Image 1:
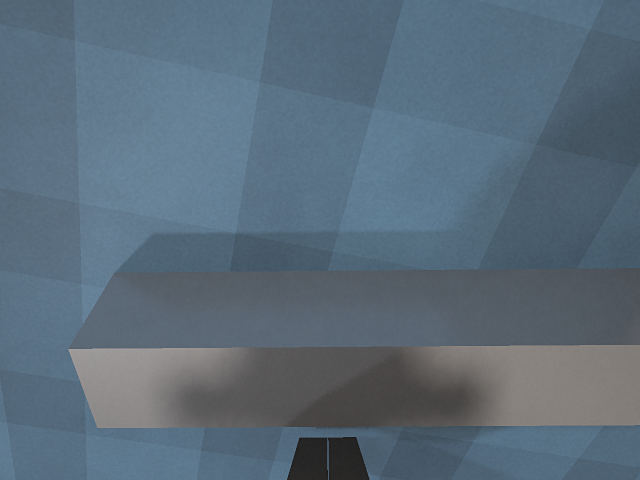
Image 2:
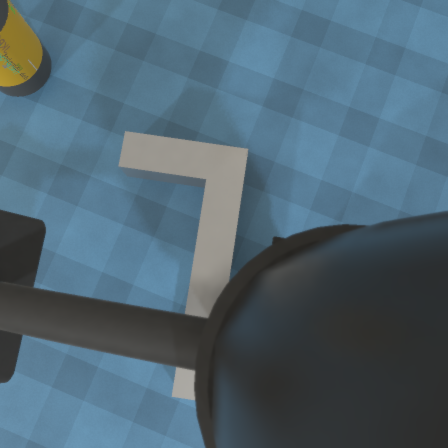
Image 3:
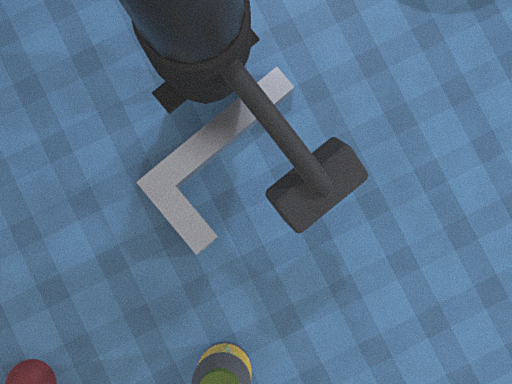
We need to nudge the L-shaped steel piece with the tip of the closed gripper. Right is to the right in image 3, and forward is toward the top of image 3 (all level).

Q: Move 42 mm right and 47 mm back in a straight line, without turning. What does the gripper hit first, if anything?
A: The L-shaped steel piece
